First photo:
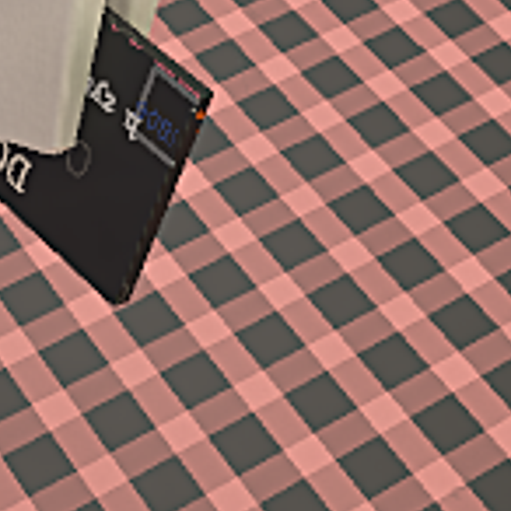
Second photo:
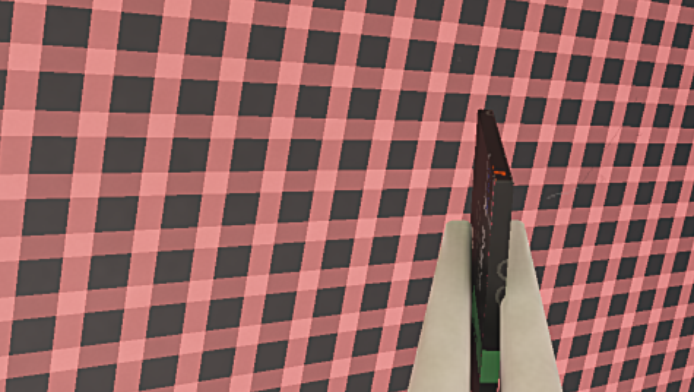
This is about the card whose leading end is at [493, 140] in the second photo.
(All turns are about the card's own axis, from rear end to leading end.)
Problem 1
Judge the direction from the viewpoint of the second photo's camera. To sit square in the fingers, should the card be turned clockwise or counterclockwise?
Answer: clockwise
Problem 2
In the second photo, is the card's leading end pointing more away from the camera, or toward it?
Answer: toward
